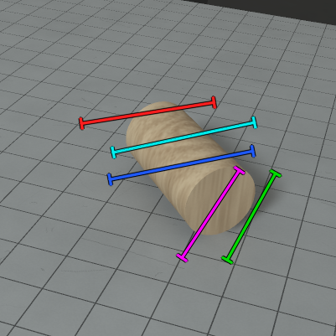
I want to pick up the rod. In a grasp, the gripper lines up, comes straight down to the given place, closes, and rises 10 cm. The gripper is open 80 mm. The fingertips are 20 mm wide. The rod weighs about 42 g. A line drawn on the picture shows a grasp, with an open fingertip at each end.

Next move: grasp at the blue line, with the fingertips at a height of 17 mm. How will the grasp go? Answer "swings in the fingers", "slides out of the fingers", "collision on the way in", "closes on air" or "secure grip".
secure grip
